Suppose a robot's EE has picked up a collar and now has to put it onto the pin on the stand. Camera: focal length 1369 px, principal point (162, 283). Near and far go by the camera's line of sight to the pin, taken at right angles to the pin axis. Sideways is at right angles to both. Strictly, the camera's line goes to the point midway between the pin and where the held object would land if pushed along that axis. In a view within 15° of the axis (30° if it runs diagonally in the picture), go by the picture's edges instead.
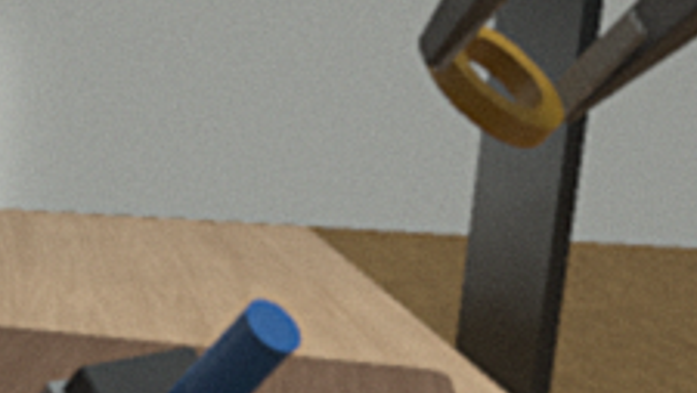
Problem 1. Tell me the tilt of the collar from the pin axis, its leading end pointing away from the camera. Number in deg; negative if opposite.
0
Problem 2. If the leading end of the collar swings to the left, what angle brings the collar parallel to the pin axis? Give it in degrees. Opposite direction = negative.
0
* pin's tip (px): (274, 325)
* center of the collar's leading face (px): (483, 93)
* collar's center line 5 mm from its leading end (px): (499, 76)
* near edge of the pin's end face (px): (261, 339)
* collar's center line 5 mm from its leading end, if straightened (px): (499, 76)
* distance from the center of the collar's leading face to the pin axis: 2 mm
